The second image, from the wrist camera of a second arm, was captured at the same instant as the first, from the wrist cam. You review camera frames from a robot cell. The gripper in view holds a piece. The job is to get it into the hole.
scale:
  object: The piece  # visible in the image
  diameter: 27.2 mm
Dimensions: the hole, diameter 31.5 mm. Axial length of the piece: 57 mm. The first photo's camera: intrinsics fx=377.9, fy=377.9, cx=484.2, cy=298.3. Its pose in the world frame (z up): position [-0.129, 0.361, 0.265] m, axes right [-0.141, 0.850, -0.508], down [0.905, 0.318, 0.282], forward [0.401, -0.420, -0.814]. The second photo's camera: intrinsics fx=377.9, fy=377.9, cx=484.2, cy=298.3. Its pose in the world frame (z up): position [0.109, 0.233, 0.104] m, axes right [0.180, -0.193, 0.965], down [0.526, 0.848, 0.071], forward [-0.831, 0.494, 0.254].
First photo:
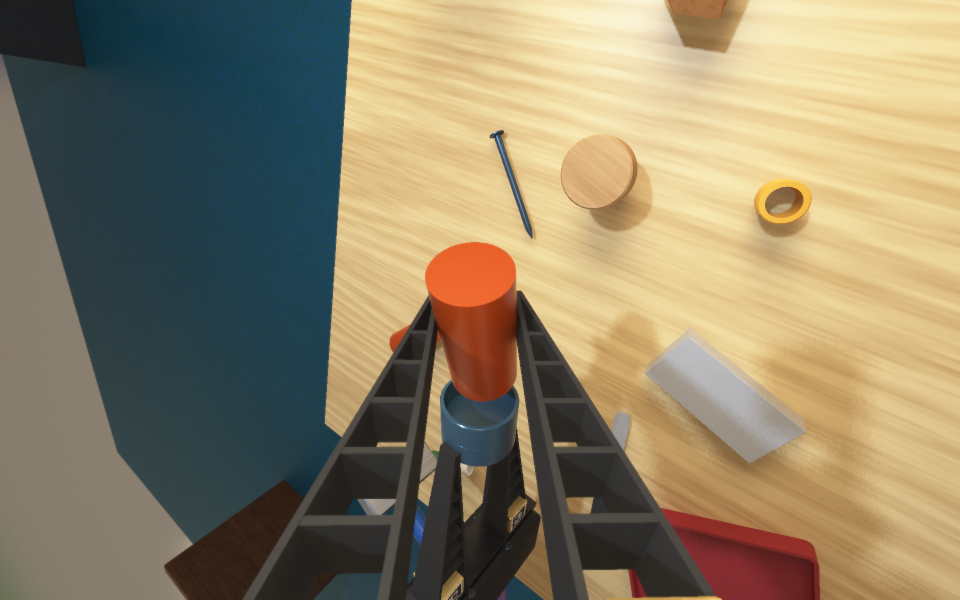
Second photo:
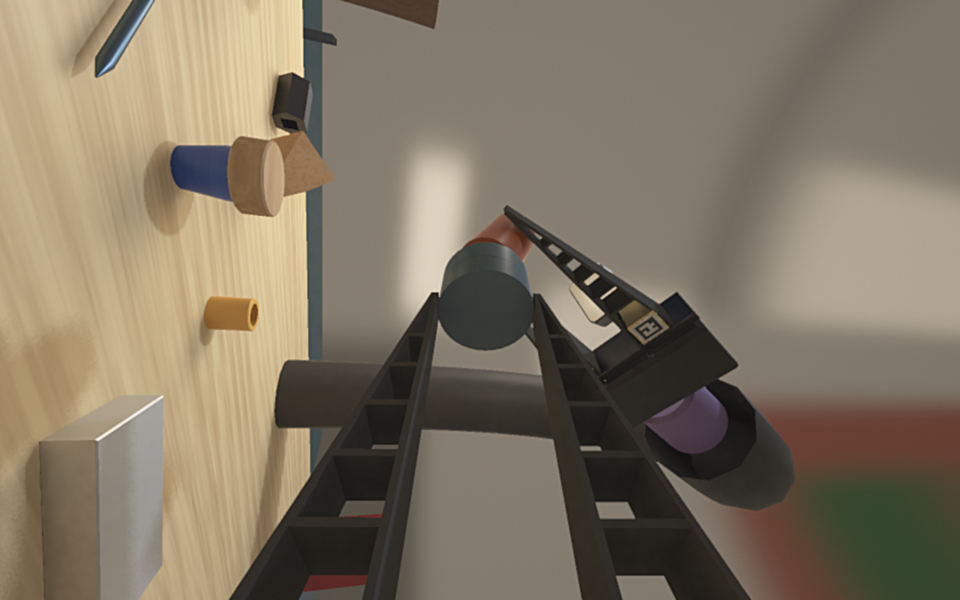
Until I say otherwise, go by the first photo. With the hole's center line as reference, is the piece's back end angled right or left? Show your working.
Tip at (483, 370)
50 mm back along its center line: (472, 287)
If it were straight, that would be at (488, 260)
The difference has a component of 14.6 px left
At about 3.07 px/mm, that's 14.6 / 3.07 = 4.8 mm
Its back end leans asin(4.8 / 50) = 6° that way, so its tip points right
=> Left

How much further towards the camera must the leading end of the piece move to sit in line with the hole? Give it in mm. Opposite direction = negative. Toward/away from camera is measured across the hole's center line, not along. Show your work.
The first photo: tip at (483, 370), hole at (479, 397)
The second photo: tip at (485, 266), hole at (485, 280)
Let g be the gap along the axis, d the offset away from the first photo's camera, and s the offset to the right in the first photo
s ≈ 1.3 mm
In the first photo it looks 10.6 mm out along the axis: 0.69 g + 0.72 d = 10.6
In the second photo it looks 0.3 mm across the axis (right is positive): -0.74 d - 0.67 s = 0.3
Solving: g = 17.0 mm, d = -1.6 mm
=> -1.6

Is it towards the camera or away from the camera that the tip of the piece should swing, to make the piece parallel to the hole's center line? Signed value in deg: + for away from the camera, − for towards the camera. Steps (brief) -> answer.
If it were straight, the piece would be seen about 47° from end-on
It's seen about 31° from end-on
Its back end leans 47 - 31 = 16° towards the camera, so its tip points away from the camera
=> -16
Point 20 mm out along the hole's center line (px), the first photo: (481, 362)
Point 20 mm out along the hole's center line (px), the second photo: (485, 259)
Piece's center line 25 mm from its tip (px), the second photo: (499, 250)
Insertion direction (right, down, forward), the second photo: [0.01, 0.52, -0.85]
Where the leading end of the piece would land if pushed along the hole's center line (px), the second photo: (486, 285)
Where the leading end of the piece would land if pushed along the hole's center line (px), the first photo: (482, 400)

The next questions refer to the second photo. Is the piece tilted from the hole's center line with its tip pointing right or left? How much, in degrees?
16° left

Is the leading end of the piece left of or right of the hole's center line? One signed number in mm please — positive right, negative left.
0.3
